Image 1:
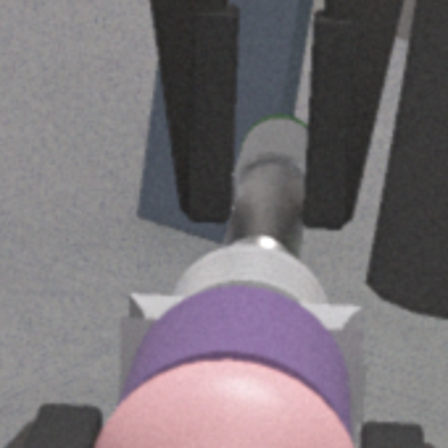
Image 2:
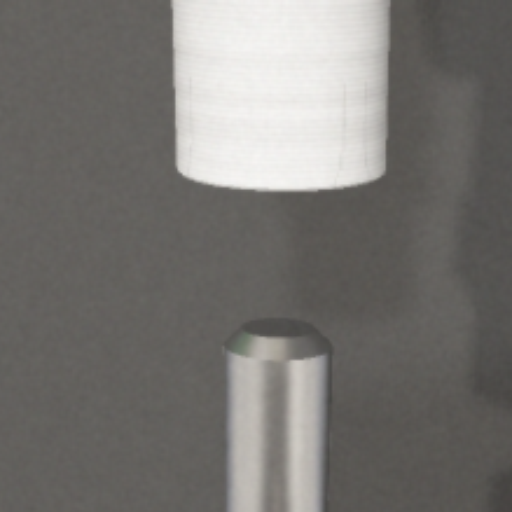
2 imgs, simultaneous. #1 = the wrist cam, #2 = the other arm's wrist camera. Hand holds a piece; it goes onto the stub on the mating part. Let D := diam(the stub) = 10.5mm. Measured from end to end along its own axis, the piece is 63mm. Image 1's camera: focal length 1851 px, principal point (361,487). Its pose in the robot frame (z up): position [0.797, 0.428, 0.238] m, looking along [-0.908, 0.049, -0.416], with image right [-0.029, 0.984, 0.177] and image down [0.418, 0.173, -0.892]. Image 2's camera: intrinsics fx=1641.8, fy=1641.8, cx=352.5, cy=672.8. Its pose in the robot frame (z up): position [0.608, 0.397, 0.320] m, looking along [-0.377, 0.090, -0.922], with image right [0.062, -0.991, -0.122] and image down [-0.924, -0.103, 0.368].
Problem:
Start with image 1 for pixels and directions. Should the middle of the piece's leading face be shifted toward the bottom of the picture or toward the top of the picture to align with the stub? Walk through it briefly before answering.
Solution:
Leading end at (249,324), stub at (256,281)
Gap along the axis ≈ 14.2 mm
Pushed straight on, it lands at (254,295)
Its miss has a component of 14.1 px toward the bottom of the picture
Scale that way ≈ 7.82 px/mm
Offset = 14.1 / 7.82 = 1.8 mm
Answer: up
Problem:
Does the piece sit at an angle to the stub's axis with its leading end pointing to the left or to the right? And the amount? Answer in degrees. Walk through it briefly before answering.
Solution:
Leading end at (249,324)
30 mm back along its center line: (238,400)
If it were straight, that would be at (235,399)
The difference has a component of 3.2 px to the right
At about 9.82 px/mm, that's 3.2 / 9.82 = 0.3 mm
Its back end leans asin(0.3 / 30) = 1° that way, so its leading end points to the left
Answer: 1° left
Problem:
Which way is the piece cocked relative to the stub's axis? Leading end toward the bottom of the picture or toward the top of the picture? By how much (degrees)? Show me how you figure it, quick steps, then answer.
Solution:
Leading end at (249,324)
30 mm back along its center line: (238,400)
If it were straight, that would be at (235,399)
The difference has a component of 1.5 px toward the bottom of the picture
At about 9.34 px/mm, that's 1.5 / 9.34 = 0.2 mm
Its back end leans asin(0.2 / 30) = 0° that way
Answer: 0°
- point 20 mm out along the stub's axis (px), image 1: (248,321)
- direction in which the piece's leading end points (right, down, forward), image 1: [-0.02, -0.34, 0.94]
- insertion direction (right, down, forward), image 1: [-0.01, -0.34, 0.94]
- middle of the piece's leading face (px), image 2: (281,171)
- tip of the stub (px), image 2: (278,327)
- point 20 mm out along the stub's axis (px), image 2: (280,109)
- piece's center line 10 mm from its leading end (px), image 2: (281,57)
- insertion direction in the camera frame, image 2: [-0.03, 0.89, 0.46]
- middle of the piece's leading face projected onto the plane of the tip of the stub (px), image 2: (280,322)
